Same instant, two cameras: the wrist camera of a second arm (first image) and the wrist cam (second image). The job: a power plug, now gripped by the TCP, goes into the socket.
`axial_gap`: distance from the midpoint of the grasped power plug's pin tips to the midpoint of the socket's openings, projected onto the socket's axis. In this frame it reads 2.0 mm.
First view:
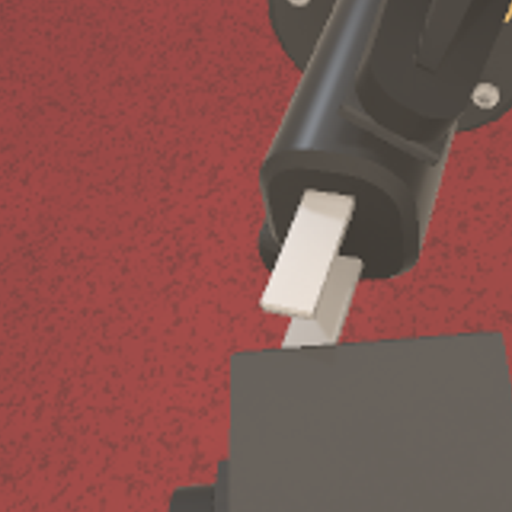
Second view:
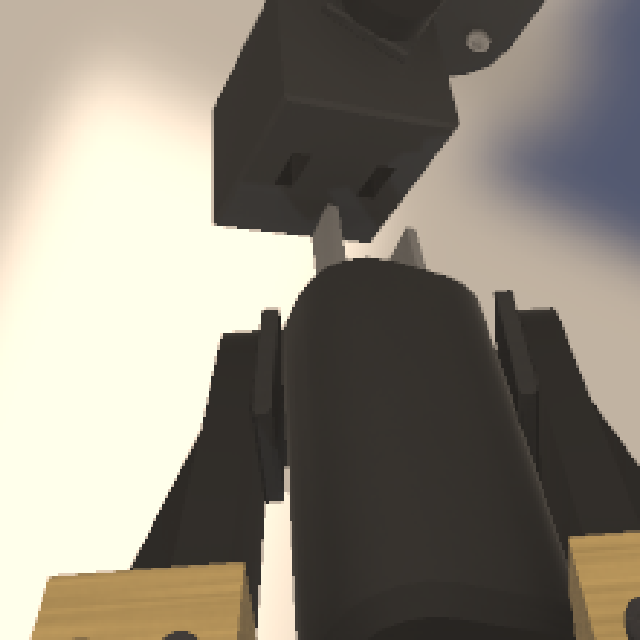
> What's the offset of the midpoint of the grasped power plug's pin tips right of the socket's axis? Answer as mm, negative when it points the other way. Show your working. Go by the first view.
Tip at (293, 345), socket at (376, 382)
Gap along the axis ≈ 2.0 mm
Pushed straight in, it lands at (293, 361)
Its miss has a component of 81.2 px left
Scale that way ≈ 8.33 px/mm
Offset = 81.2 / 8.33 = 9.7 mm
=> -9.7
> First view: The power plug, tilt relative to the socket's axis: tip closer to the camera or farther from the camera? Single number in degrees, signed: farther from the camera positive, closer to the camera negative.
-7
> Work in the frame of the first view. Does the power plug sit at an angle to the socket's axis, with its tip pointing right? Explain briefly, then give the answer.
Tip at (293, 345)
30 mm back along its center line: (360, 161)
If it were straight, that would be at (287, 139)
The difference has a component of 71.8 px right
At about 7.23 px/mm, that's 71.8 / 7.23 = 9.9 mm
Its rear end leans asin(9.9 / 30) = 19° that way, so its tip points left
=> no
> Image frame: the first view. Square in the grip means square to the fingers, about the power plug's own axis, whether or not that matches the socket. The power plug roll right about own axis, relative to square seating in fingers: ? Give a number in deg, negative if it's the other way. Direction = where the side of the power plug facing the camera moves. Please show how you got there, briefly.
Across its tip, its midline runs from (268, 339) to (318, 350)
Square in the fingers, that would run from (269, 333) to (316, 356)
So it's rolled about 28° left
=> -28
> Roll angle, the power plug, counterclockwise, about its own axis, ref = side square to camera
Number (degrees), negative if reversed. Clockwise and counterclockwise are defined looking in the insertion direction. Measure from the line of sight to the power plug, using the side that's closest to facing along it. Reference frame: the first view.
-18
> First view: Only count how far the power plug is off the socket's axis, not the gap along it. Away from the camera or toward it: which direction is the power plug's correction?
Away from the camera.
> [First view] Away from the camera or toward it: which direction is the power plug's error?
Toward the camera.
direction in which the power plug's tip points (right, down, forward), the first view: [-0.27, 0.66, -0.70]
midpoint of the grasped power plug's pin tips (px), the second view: (363, 231)
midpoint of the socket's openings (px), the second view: (334, 176)
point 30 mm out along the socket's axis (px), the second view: (360, 394)
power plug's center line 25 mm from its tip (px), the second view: (388, 363)
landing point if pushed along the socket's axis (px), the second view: (361, 219)
